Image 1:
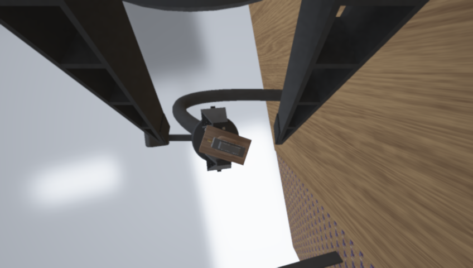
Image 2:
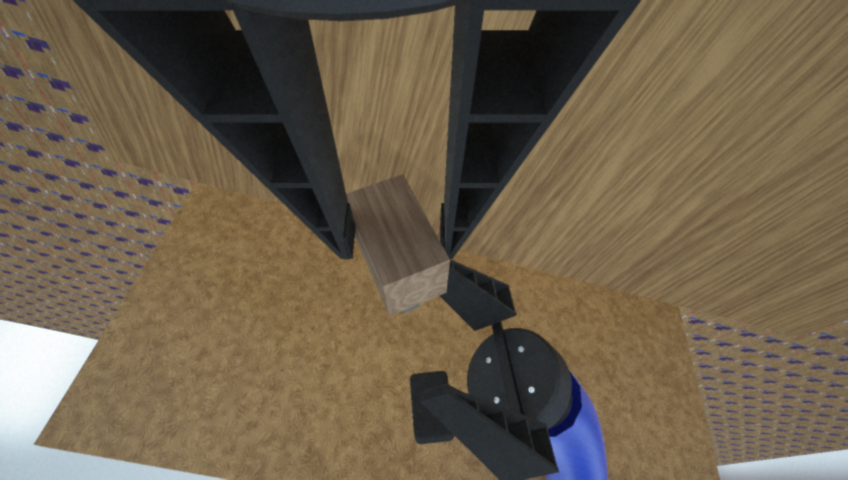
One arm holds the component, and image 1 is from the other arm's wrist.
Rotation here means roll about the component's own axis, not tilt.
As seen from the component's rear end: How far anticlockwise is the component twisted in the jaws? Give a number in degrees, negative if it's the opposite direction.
24.1
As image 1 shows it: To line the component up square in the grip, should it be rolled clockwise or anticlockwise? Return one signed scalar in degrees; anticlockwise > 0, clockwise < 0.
24.1
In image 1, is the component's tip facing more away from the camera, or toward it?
Toward
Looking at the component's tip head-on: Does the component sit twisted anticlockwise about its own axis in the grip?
No
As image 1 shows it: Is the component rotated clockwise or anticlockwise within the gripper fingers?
Clockwise
